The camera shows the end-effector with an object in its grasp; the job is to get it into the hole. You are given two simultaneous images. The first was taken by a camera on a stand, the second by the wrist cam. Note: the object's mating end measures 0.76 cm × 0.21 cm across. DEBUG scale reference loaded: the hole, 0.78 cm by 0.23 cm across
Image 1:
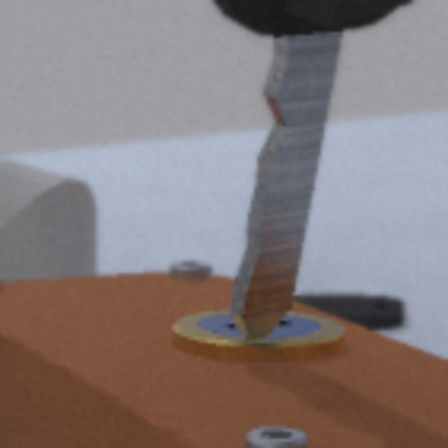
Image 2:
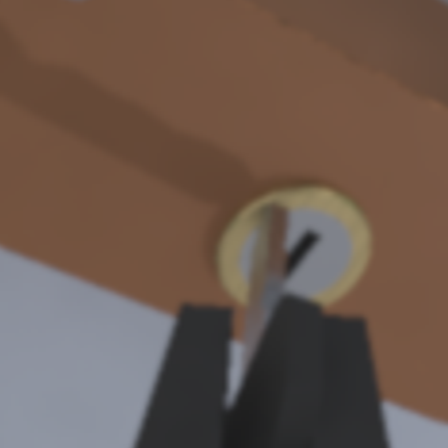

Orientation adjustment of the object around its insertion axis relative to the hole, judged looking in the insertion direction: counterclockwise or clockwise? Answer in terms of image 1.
clockwise

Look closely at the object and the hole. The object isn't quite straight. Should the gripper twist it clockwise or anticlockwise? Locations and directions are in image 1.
clockwise

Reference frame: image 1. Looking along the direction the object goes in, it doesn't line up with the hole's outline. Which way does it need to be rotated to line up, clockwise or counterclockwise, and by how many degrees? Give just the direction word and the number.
clockwise 13

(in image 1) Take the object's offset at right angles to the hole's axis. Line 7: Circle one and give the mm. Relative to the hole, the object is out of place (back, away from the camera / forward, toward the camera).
Forward, toward the camera, 7 mm

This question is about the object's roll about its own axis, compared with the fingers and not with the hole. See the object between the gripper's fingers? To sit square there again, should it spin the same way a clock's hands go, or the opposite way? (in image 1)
It should spin the opposite way to a clock's hands, by 17°.

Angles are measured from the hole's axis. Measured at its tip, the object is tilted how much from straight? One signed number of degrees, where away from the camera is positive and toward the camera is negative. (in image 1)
+14°

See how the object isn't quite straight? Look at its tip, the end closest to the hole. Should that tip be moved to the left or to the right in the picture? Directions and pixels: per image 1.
Right
